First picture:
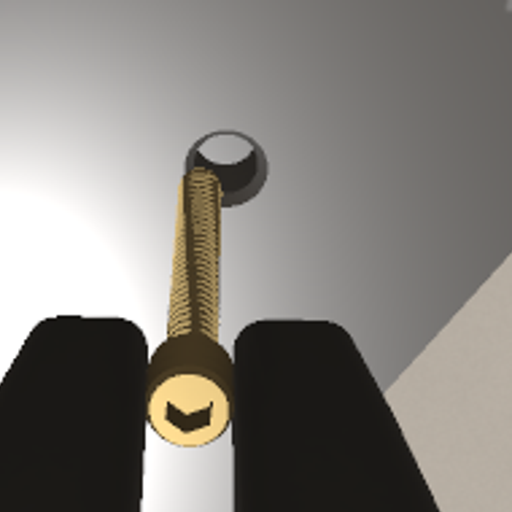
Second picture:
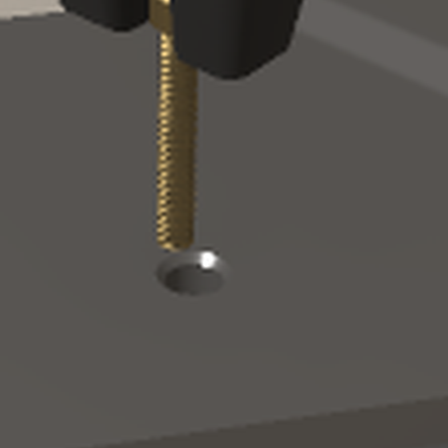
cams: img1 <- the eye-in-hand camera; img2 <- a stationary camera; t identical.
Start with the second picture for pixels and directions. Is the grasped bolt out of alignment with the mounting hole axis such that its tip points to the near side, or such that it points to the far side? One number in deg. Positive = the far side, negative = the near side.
-3
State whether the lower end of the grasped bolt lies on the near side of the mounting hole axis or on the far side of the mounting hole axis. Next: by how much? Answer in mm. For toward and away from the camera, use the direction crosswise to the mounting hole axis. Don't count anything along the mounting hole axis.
Far side, 1.1 mm
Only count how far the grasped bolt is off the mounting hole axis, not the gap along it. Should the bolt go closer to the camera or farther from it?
Closer
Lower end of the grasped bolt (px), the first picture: (200, 187)
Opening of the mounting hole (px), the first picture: (226, 169)
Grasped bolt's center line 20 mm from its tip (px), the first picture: (190, 378)
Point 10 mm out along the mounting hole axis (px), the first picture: (228, 254)
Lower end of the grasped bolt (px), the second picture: (175, 241)
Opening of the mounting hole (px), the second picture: (194, 273)
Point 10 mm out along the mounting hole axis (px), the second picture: (195, 165)
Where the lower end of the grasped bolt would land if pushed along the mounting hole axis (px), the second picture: (175, 265)
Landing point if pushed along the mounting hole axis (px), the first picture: (200, 169)
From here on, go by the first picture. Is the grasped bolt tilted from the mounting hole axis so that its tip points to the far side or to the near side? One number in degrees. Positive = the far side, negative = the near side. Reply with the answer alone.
3
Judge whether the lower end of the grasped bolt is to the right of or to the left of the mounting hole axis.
Left
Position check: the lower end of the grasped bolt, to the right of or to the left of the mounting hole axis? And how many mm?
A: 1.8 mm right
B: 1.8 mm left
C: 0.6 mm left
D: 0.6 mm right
B
